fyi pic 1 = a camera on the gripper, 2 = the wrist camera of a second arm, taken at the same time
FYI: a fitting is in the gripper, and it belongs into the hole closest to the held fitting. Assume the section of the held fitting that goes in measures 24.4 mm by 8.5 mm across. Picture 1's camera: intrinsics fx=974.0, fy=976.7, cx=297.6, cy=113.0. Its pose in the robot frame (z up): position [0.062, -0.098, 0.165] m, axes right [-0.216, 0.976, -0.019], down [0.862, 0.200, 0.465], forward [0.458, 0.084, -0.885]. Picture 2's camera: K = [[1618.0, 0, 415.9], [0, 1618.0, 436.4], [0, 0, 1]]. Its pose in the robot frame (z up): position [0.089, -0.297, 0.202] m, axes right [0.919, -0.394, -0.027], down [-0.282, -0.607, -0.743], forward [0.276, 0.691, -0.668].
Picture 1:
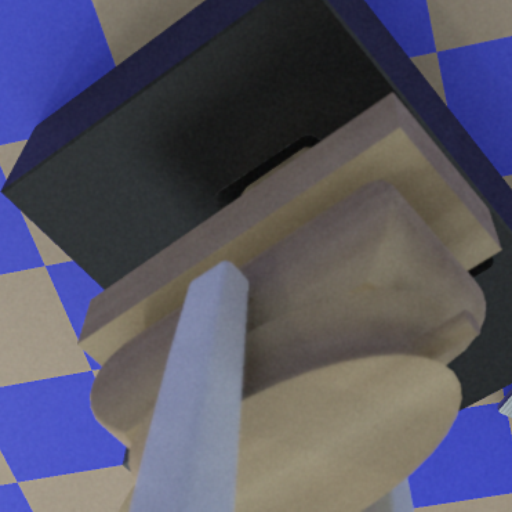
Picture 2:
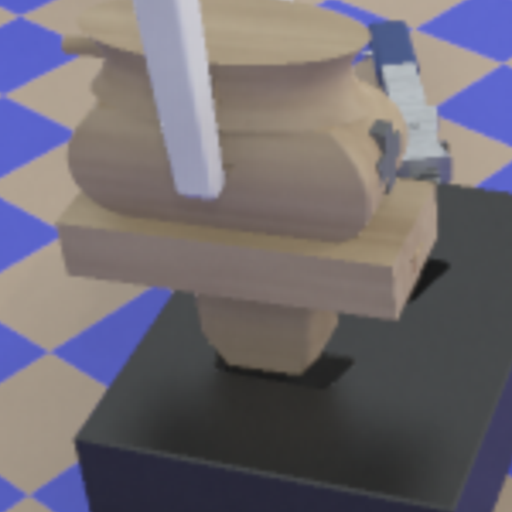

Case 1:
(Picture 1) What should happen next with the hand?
Shift the fitting 1.5 mm left and 1.3 mm to the far side. Then slide it straight in.
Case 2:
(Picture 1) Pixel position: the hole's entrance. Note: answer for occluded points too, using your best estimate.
[276, 183]
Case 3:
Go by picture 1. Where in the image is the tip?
[286, 179]
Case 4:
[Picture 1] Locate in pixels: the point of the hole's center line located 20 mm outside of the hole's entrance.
[271, 253]
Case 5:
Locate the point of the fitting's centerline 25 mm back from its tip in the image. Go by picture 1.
[284, 266]
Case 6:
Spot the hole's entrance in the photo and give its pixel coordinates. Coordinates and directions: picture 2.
[279, 362]
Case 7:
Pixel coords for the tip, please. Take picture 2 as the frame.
[268, 359]
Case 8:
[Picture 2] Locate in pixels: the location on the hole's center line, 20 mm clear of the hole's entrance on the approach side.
[269, 269]
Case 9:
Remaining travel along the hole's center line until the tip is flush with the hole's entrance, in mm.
0.4 mm
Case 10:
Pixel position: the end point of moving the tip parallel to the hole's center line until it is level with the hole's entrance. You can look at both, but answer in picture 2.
[268, 360]
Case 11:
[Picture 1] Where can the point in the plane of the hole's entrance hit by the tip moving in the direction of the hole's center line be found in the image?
[286, 177]
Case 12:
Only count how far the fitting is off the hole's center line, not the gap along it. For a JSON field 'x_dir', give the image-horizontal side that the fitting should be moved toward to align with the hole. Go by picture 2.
right
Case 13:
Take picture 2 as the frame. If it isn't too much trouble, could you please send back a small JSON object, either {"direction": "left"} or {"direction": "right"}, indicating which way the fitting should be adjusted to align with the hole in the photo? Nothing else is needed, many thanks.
{"direction": "right"}
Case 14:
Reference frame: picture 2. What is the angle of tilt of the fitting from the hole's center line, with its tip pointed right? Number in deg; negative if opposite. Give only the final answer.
1.3
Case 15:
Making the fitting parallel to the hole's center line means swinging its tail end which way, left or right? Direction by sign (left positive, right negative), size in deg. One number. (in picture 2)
-1.3
